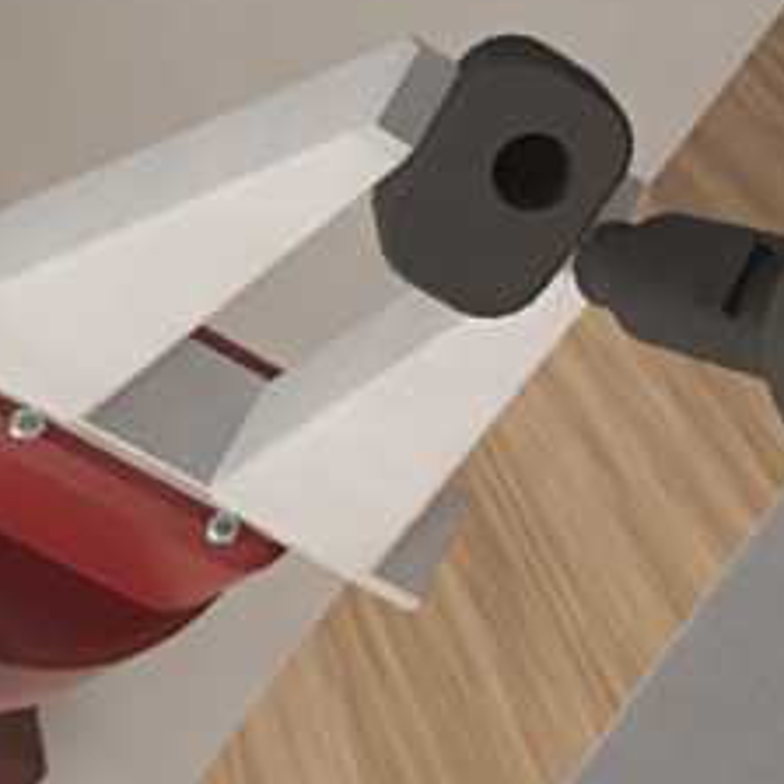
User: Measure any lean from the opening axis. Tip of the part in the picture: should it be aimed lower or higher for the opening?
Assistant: higher
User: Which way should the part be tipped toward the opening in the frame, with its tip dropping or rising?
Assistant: rising
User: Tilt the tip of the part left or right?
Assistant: Right
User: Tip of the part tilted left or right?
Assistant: Left
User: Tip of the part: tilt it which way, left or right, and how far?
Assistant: 21° to the right
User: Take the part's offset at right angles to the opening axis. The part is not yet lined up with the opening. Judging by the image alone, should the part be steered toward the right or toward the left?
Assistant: Toward the left
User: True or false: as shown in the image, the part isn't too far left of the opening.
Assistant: True
